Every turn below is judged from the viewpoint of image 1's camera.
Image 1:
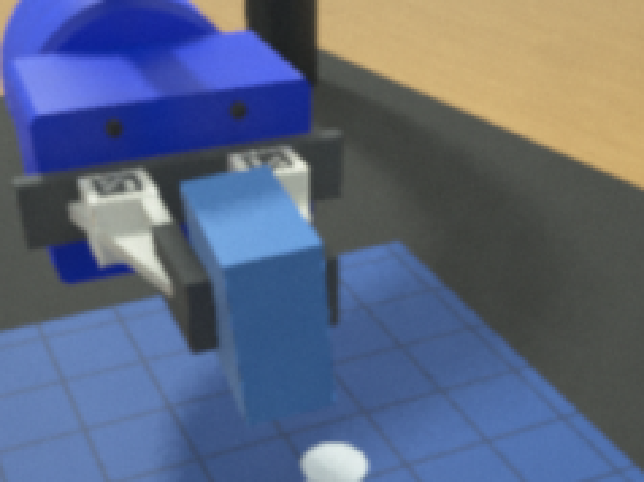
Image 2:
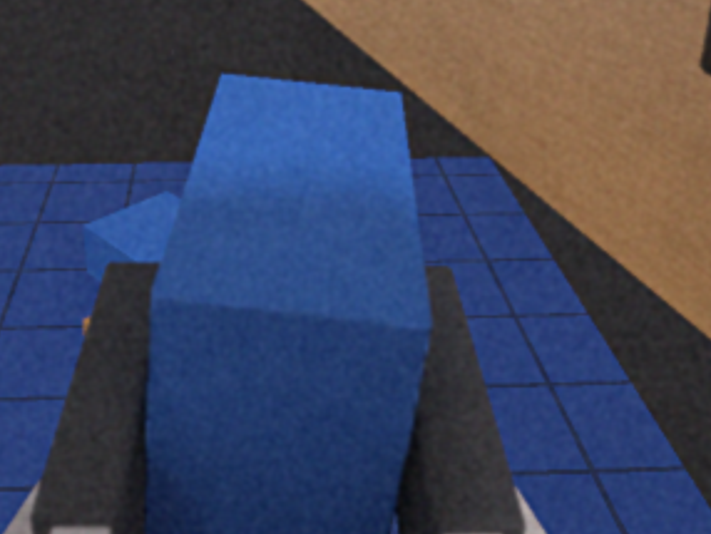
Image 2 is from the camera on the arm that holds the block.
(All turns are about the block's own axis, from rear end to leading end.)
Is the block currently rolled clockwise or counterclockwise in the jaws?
Counterclockwise
